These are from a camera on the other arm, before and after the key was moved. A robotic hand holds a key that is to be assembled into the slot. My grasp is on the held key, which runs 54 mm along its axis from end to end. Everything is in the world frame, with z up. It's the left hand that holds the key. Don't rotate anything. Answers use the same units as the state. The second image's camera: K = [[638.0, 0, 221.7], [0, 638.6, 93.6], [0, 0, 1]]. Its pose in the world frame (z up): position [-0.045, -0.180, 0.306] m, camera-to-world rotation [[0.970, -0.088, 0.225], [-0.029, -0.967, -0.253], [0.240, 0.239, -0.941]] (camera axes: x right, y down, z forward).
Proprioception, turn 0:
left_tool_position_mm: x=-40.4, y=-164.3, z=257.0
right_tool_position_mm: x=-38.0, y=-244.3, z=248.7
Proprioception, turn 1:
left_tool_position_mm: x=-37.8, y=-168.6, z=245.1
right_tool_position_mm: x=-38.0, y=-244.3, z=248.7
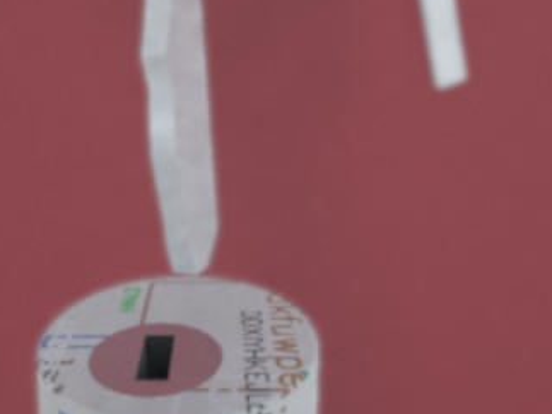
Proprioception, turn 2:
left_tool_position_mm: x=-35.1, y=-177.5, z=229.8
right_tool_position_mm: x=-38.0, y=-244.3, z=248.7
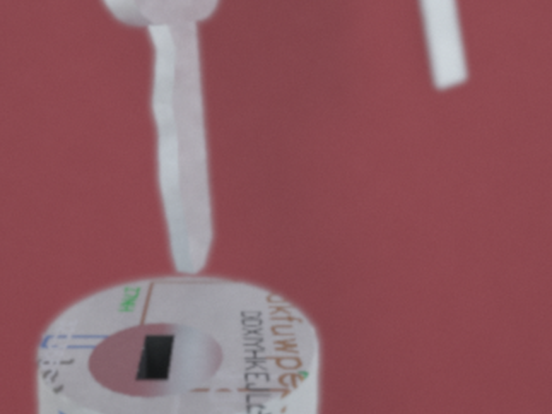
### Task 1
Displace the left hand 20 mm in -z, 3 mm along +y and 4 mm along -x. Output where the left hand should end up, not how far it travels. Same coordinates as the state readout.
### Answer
x=-39.1, y=-174.5, z=209.8
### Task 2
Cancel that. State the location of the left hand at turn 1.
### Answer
x=-37.8, y=-168.6, z=245.1
